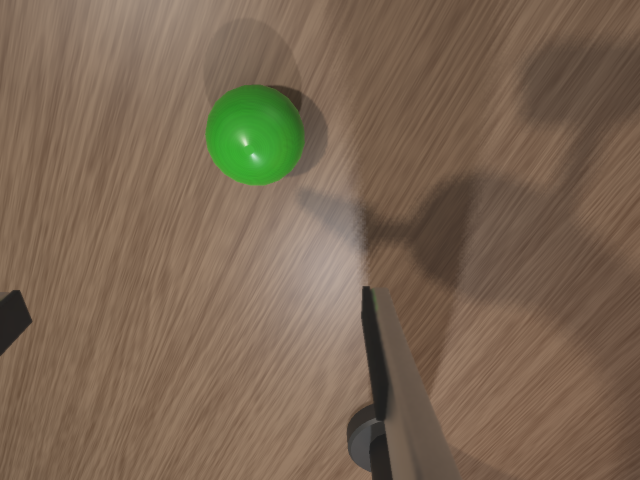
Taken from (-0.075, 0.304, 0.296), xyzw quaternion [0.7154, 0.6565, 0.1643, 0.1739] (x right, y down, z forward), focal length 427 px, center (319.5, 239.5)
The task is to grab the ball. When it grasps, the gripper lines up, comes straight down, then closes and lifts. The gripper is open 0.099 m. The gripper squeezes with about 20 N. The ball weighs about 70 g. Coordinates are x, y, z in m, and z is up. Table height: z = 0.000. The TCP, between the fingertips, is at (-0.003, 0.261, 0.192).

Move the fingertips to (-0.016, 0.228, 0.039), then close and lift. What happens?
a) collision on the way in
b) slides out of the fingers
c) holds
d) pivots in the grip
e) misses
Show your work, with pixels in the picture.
Open fingertips: (117, 139) and (281, 137)
Their height above the table: 0.039 m
Way in: a finger hits the ball at (281, 150).
Answer: a

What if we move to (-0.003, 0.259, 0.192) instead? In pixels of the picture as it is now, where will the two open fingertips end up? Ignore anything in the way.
(19, 306) and (353, 302)
